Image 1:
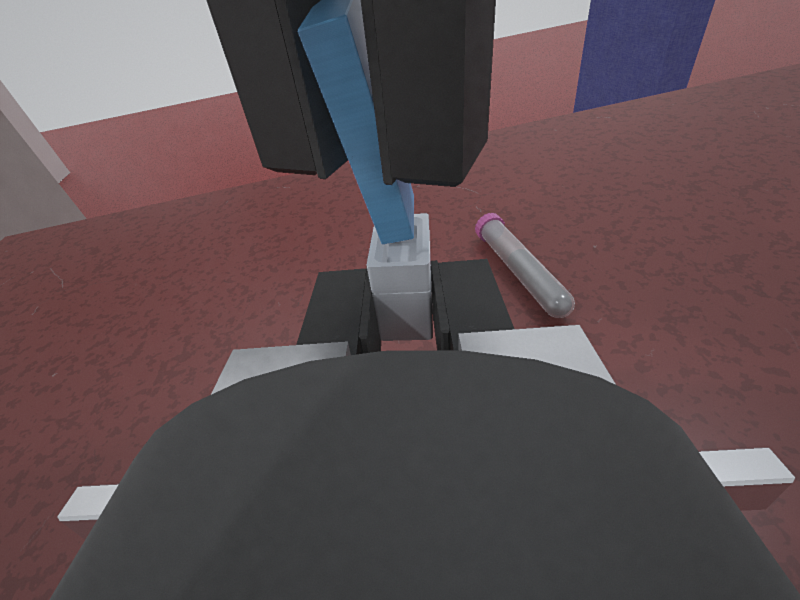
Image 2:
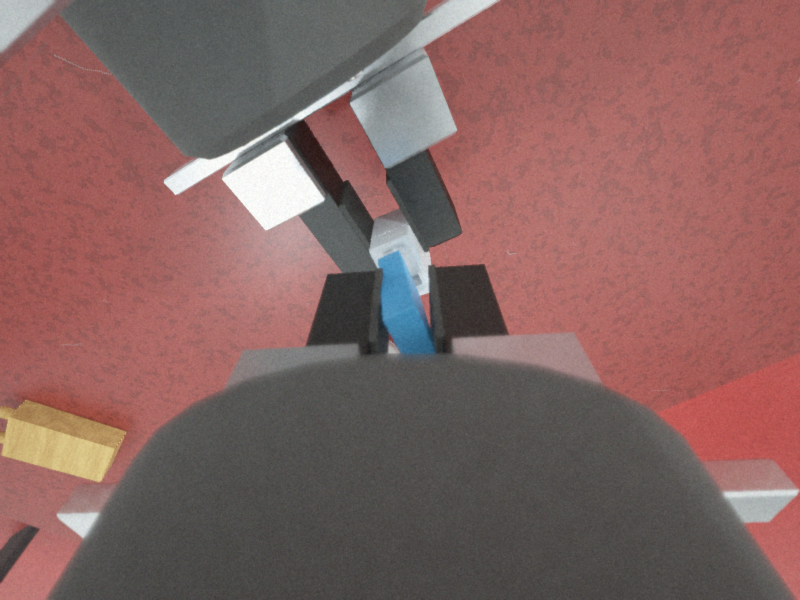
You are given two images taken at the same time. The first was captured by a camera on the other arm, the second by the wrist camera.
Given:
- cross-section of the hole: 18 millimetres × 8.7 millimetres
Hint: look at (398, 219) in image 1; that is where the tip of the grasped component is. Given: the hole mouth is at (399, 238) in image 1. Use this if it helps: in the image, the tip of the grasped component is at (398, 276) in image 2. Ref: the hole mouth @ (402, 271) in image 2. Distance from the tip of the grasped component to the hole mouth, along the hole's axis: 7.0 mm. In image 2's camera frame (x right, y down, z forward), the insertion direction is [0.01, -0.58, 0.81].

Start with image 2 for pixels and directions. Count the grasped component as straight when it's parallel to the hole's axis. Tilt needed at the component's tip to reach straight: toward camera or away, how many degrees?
Toward, 11°
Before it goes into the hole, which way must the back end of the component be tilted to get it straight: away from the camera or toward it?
The back end must be tilted 11° away from the camera.
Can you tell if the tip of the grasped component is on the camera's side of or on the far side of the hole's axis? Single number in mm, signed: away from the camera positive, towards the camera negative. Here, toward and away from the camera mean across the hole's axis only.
-2
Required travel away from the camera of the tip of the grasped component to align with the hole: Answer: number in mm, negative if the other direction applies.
2
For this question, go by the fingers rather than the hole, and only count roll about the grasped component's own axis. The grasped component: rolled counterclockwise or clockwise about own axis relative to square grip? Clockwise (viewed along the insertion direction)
Counterclockwise
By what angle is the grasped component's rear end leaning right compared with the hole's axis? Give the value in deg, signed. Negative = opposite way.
5
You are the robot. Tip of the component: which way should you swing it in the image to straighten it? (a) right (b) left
a
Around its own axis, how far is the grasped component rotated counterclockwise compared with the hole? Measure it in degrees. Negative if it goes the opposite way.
0
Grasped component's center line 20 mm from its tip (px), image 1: (374, 144)
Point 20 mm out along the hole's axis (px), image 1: (392, 164)
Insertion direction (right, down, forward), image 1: [0.09, 0.74, 0.66]
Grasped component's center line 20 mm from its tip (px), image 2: (404, 300)
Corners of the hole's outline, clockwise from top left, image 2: (381, 254), (404, 245), (423, 286), (401, 294)
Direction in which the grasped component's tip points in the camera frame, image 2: [-0.08, -0.41, 0.91]
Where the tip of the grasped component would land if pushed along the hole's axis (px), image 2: (398, 266)
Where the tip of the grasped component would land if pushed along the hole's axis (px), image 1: (401, 243)
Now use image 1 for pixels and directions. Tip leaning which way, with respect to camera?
Away from the camera.
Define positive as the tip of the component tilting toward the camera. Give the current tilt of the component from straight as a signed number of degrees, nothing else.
-7
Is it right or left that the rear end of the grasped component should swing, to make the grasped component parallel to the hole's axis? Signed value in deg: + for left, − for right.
-10
